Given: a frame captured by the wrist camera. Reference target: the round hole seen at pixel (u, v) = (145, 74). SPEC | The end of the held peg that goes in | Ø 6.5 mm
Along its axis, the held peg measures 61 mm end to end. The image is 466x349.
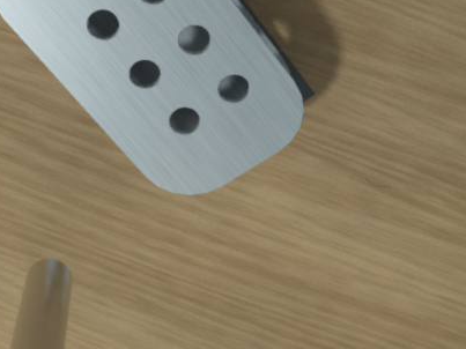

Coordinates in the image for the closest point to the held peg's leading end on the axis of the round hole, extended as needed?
[142, 314]
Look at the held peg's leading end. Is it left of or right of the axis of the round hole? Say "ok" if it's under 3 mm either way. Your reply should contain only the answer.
left
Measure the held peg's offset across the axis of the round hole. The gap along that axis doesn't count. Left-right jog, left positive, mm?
-13.5 mm
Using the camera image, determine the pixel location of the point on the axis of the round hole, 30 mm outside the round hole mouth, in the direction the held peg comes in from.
[144, 136]
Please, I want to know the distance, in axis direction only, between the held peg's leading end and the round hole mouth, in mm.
76.9
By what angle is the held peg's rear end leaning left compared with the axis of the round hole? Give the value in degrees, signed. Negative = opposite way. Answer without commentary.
-2
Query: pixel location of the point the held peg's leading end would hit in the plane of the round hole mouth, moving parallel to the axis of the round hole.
[94, 53]
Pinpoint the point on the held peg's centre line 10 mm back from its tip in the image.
[40, 331]
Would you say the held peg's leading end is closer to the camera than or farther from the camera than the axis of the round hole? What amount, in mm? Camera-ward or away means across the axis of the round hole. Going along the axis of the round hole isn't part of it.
4.4 mm closer
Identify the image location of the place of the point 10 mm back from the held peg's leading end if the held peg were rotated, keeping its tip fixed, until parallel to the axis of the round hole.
[37, 340]
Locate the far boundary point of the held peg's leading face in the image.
[47, 299]
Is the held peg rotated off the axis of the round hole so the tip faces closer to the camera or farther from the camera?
farther
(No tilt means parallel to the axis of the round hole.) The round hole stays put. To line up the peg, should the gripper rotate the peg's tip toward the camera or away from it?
Rotate the tip 8° toward the camera.
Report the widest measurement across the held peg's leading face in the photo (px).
46
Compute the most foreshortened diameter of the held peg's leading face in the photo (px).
41
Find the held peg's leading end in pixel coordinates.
[49, 279]
